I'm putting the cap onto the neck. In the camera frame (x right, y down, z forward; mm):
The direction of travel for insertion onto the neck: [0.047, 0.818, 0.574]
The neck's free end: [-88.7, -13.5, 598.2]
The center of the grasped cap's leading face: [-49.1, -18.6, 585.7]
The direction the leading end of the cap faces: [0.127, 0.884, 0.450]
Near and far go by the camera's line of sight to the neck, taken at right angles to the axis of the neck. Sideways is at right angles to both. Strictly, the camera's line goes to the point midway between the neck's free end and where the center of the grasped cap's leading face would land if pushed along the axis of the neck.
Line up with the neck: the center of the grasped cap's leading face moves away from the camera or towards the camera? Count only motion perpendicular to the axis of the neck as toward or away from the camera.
Away
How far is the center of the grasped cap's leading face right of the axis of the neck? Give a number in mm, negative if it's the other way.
38
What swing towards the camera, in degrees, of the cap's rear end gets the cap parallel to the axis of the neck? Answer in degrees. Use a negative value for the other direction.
9
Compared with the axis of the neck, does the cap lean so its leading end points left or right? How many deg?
3 degrees right
